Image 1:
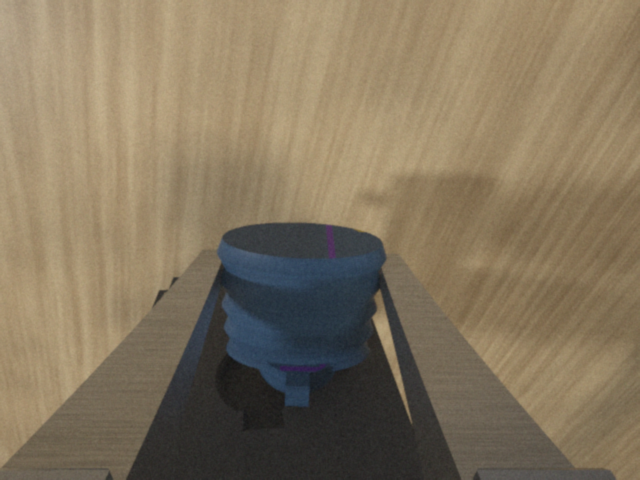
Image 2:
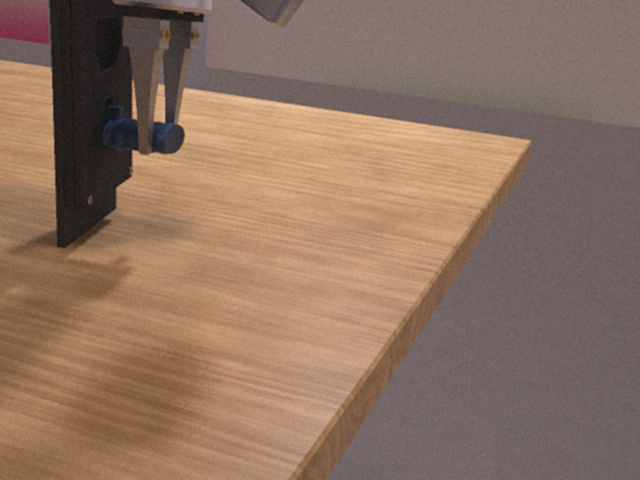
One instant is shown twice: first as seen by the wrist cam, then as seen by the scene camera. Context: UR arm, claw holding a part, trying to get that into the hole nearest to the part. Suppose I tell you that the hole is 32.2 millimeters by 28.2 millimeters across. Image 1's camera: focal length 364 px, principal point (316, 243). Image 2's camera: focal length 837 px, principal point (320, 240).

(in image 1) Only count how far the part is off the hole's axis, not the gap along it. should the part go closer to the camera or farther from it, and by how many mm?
closer to the camera, 1 mm
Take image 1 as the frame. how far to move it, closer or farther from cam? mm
closer, 1 mm
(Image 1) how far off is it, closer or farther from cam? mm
farther, 1 mm
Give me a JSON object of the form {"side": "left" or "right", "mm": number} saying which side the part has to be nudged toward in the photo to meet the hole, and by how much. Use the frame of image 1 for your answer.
{"side": "left", "mm": 11}
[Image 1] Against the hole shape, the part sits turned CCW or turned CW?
CW
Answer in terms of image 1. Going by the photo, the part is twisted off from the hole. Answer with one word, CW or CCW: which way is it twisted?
CW
